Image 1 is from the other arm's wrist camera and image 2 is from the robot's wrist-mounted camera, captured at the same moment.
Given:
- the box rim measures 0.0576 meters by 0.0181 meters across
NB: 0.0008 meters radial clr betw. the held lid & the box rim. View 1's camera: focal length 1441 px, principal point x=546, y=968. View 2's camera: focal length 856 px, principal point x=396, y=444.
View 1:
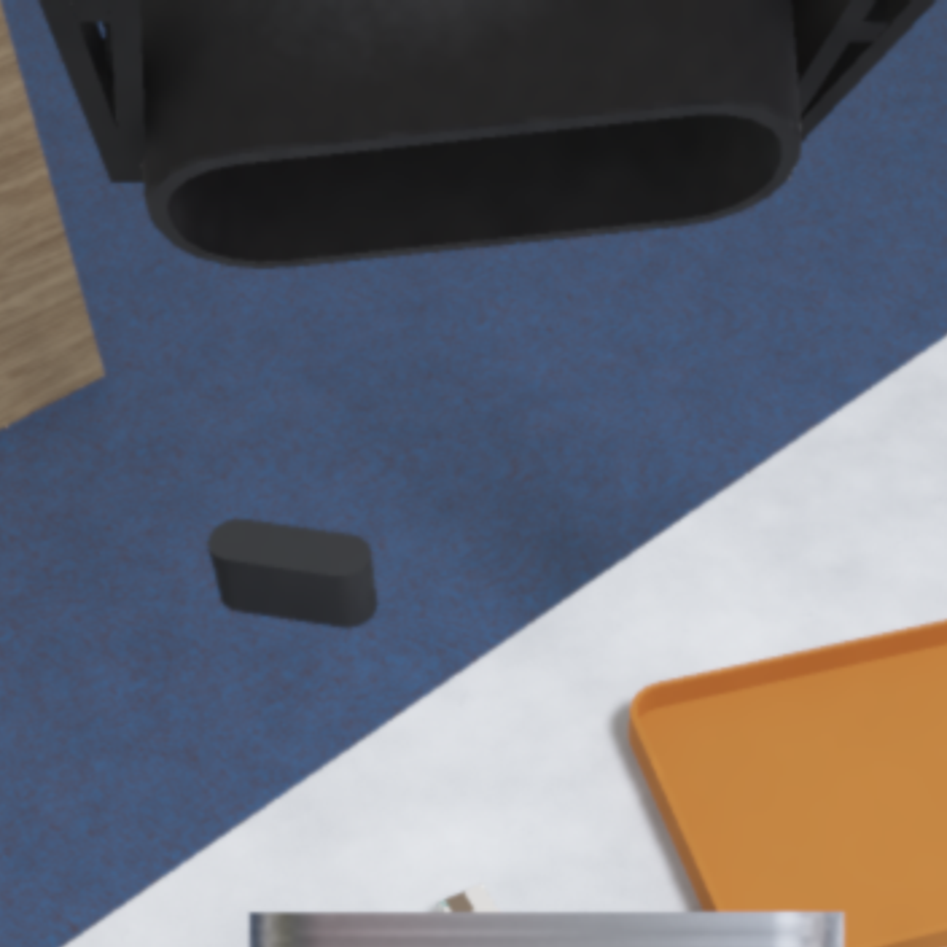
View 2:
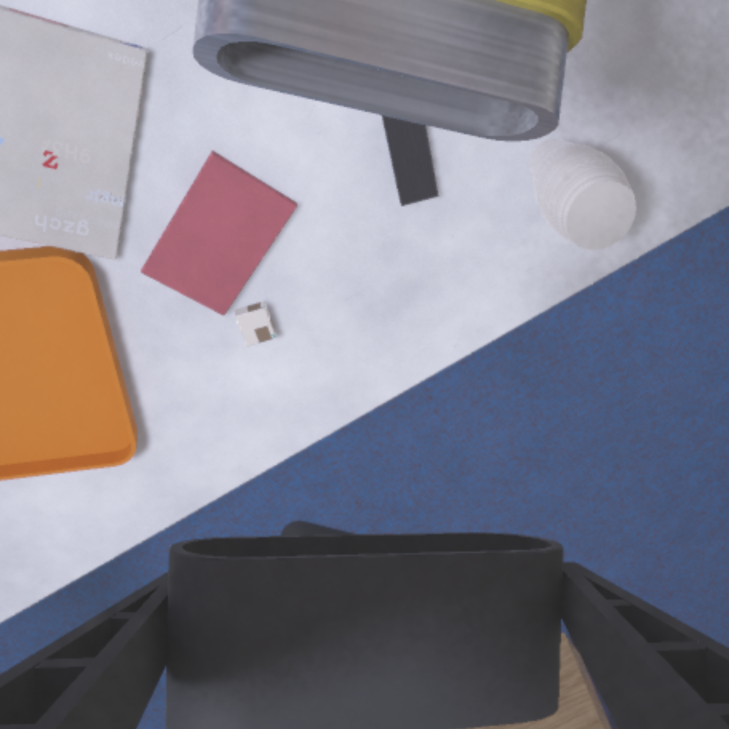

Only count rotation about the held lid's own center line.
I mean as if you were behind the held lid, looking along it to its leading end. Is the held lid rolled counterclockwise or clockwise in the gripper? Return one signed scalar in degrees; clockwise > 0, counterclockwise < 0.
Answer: 17
